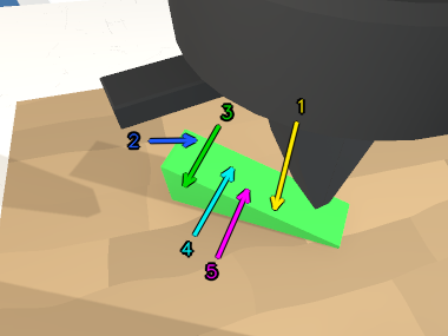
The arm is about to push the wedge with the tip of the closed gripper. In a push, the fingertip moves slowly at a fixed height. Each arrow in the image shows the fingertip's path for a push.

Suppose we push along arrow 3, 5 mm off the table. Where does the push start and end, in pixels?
From (218, 126) to (185, 185)

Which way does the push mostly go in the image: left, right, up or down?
down

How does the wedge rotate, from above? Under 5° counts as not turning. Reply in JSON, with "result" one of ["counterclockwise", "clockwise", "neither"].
{"result": "counterclockwise"}
